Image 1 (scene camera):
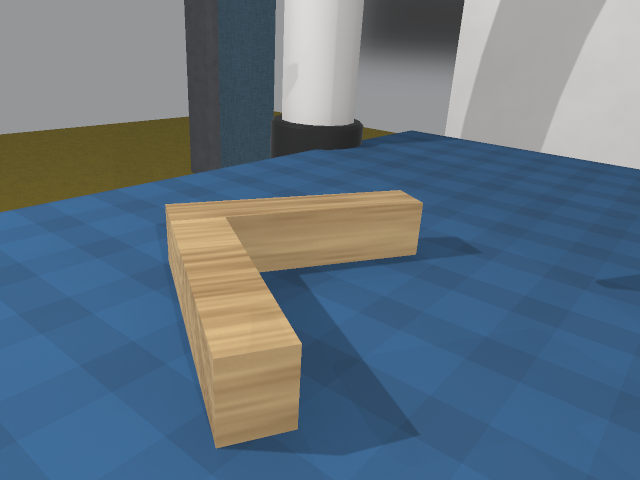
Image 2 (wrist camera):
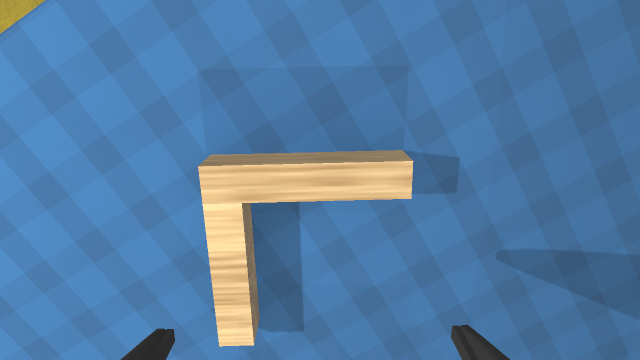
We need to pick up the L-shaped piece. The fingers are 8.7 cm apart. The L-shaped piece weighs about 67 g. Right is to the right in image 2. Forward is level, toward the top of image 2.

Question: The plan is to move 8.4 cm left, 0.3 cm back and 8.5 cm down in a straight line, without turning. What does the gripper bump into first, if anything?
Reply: Nothing
